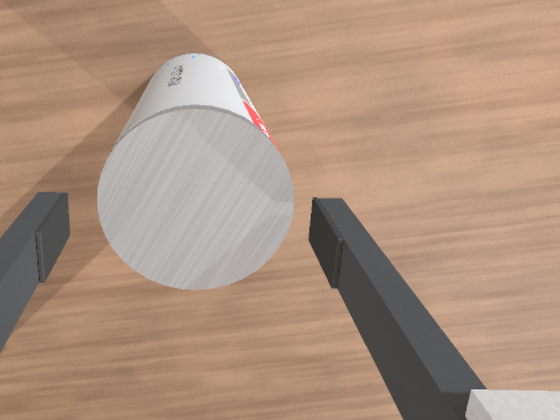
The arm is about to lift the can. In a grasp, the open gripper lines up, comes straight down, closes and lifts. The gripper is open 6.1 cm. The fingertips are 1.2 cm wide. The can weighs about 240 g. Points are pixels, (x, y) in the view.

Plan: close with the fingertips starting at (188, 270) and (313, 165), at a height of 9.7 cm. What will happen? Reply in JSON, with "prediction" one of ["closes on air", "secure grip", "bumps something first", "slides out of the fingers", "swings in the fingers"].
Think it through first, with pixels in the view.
Way in: clear.
The fingers overlap it by 3.7 cm from their tips.
They meet a corner or a slope.
That's too steep for friction to hold.
Answer: {"prediction": "slides out of the fingers"}
